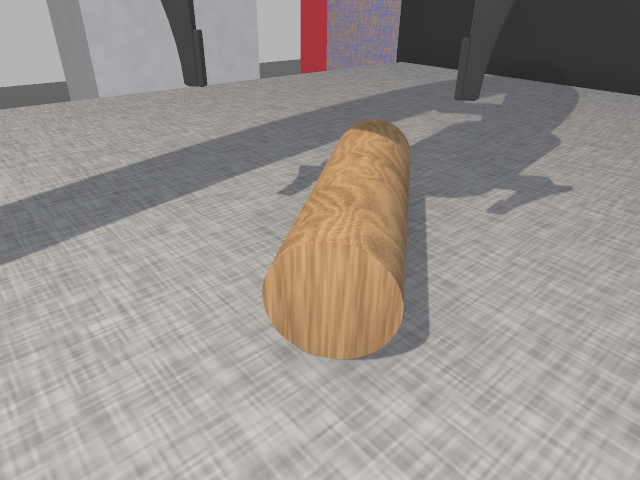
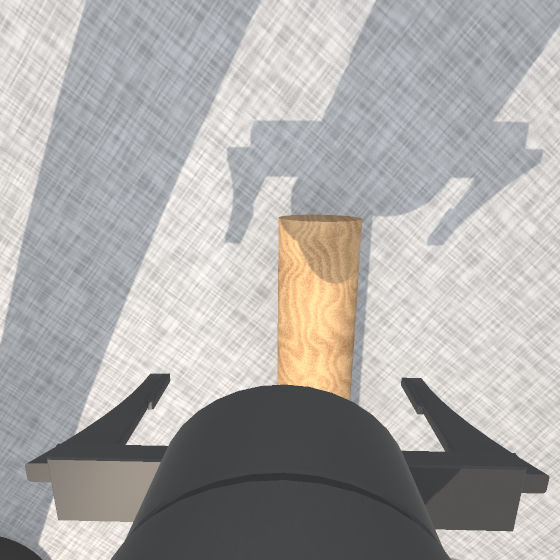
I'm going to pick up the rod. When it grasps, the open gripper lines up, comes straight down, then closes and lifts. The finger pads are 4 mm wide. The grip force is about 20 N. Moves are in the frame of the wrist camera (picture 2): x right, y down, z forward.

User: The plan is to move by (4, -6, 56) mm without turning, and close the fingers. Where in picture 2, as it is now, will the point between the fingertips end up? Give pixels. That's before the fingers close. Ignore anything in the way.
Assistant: (290, 343)

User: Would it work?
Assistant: Yes

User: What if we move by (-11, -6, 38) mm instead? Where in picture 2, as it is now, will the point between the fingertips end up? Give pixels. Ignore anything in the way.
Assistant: (263, 348)

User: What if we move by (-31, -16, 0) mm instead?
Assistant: (211, 342)
